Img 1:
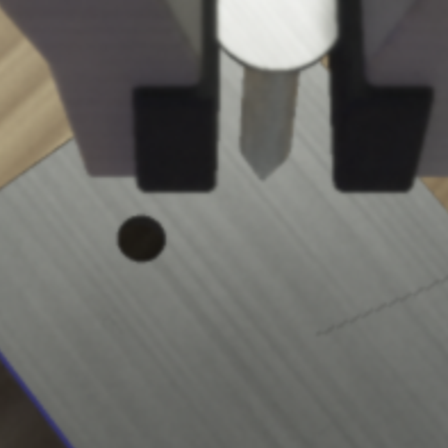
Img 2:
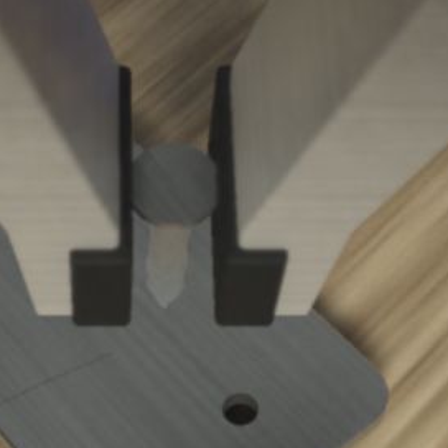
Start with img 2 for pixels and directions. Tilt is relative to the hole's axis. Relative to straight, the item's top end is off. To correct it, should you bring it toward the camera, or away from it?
away
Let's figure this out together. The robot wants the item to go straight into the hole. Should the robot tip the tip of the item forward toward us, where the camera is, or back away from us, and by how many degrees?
Forward toward us, 6 degrees.
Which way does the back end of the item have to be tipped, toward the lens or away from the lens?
Away from the lens
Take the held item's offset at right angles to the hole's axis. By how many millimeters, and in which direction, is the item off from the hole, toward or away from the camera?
2 mm away from the camera
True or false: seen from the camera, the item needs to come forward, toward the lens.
True
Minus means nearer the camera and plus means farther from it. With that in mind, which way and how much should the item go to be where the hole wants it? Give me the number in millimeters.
-2 mm
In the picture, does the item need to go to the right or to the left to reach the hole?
It needs to go to the right.
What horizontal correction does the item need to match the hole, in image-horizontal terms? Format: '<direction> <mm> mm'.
right 9 mm
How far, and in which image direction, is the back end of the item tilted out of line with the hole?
5° to the right
